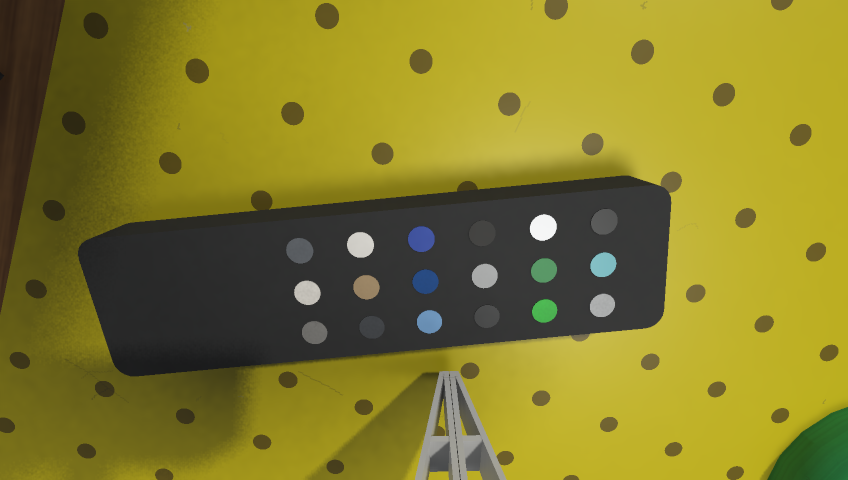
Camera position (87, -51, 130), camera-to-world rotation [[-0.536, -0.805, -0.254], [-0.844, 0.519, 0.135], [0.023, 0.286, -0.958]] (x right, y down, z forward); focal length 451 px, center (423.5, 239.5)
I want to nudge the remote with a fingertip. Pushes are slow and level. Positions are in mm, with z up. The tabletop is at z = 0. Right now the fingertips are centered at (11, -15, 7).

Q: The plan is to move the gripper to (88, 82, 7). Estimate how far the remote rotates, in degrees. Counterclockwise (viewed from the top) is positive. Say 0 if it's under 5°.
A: 0
